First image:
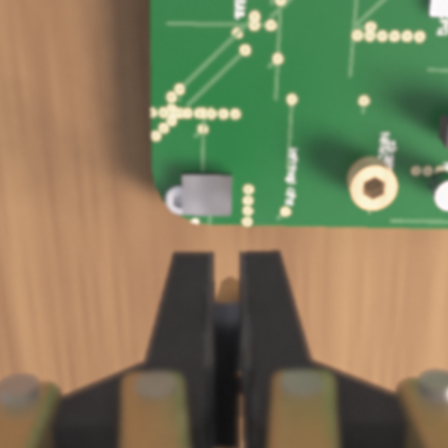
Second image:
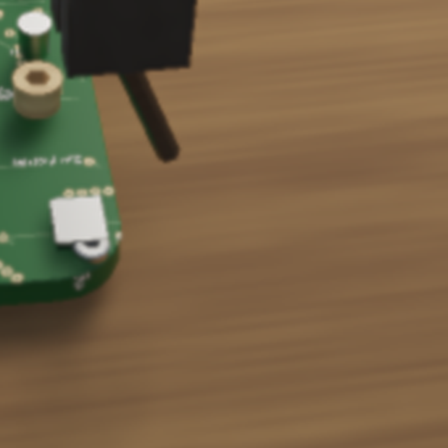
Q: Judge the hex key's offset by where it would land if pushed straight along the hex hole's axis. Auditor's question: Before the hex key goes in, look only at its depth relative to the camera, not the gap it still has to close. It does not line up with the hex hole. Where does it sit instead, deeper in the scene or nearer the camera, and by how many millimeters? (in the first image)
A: Deeper in the scene, 12 mm

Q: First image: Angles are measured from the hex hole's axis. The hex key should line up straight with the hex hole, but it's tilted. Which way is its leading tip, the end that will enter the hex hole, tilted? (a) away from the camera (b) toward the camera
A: a

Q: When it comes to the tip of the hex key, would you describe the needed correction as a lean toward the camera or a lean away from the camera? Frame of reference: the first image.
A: Toward

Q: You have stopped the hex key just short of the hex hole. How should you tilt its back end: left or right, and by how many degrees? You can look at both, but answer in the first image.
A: Left, 3.4°

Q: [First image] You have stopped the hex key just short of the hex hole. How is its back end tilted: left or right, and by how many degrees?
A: Right, 3.4°

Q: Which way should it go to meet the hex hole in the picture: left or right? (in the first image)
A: Right

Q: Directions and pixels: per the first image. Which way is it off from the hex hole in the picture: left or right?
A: Left
